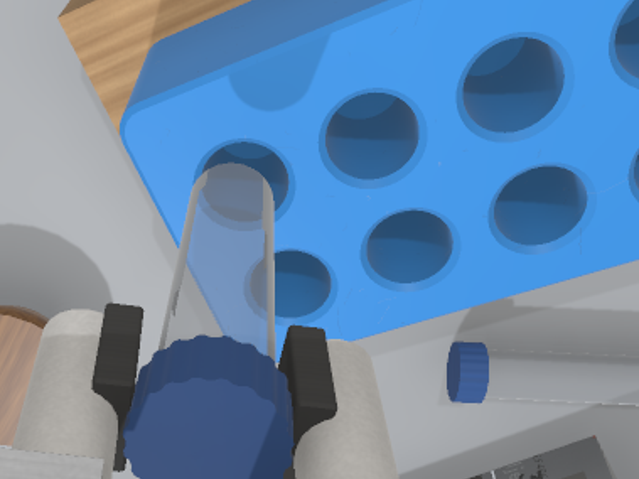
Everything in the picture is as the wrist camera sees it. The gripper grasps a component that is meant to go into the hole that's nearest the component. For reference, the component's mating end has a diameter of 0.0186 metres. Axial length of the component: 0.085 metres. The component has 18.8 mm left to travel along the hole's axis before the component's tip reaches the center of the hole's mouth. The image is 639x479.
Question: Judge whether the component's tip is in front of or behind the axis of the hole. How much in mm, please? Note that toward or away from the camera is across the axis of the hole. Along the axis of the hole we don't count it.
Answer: In front, 5.7 mm
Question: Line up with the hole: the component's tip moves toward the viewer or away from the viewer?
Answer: Away
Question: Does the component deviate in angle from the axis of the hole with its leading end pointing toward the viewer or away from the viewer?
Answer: Away
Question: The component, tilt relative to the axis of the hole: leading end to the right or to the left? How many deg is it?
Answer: Left, 1°
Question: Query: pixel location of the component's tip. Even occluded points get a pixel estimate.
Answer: (231, 201)
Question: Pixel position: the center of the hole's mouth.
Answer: (244, 186)
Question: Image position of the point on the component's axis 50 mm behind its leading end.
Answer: (220, 315)
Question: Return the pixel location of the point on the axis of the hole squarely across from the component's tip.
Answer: (240, 225)
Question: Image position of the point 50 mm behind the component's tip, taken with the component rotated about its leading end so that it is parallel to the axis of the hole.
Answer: (215, 339)
